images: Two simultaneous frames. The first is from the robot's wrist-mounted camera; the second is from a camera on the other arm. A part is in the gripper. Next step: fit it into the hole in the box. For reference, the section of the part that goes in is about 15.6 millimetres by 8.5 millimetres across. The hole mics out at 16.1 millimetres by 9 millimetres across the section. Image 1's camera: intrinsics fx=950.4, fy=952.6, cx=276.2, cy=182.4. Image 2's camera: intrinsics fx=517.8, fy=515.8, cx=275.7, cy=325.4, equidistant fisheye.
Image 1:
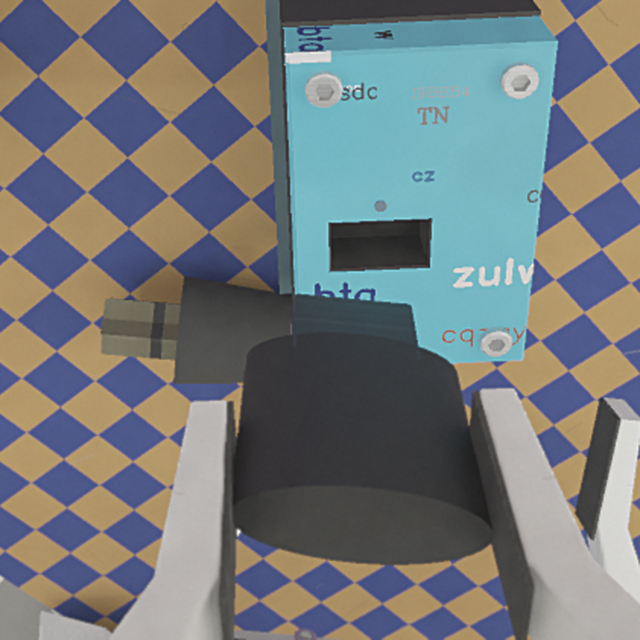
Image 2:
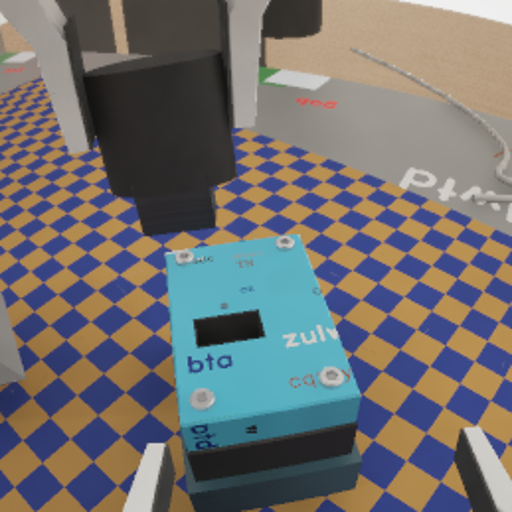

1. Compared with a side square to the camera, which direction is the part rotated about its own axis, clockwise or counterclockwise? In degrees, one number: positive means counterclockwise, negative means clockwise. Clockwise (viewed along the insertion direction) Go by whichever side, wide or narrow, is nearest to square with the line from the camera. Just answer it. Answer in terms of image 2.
-11
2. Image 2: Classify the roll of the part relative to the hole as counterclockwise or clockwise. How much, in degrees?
Clockwise, 7 degrees
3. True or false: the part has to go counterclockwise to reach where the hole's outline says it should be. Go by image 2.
True.
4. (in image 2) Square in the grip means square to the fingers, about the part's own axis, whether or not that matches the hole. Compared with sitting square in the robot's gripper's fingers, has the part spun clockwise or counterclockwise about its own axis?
Clockwise
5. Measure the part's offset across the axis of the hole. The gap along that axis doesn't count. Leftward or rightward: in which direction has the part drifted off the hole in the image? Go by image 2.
Leftward
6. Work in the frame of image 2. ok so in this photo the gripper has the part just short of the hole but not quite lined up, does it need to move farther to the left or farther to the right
farther to the right
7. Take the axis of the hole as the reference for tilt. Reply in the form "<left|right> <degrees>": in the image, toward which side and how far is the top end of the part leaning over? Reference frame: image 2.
left 3
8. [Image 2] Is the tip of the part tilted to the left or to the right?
The tip is tilted to the right.
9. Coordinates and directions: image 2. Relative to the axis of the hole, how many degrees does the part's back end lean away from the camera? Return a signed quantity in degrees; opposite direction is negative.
4
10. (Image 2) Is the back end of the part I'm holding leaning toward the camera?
No.
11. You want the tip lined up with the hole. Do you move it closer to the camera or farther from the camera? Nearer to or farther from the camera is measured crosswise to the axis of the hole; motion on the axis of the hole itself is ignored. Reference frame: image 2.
Closer
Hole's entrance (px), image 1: [379, 245]
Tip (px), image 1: [349, 323]
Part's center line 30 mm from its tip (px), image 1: [358, 483]
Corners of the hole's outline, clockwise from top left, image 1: [330, 224], [429, 220], [427, 266], [331, 270]
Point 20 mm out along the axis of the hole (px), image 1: [394, 321]
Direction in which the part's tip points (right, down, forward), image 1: [0.04, -0.43, 0.90]
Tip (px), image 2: [181, 222]
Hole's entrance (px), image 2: [228, 328]
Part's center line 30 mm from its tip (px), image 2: [155, 91]
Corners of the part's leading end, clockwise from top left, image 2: [150, 217], [215, 208], [214, 228], [145, 236]
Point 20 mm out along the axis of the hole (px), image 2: [221, 266]
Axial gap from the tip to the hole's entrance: 28.6 mm
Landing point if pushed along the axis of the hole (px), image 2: [196, 313]
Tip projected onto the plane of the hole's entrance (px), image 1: [334, 213]
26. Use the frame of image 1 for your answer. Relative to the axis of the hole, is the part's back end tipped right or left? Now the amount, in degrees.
Left, 2 degrees
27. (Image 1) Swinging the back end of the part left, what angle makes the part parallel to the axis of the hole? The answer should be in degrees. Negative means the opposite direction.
-2
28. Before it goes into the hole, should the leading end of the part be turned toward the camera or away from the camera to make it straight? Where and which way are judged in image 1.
toward
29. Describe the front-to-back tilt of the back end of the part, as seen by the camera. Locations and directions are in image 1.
Leaning toward the camera
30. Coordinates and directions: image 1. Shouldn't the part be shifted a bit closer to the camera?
No
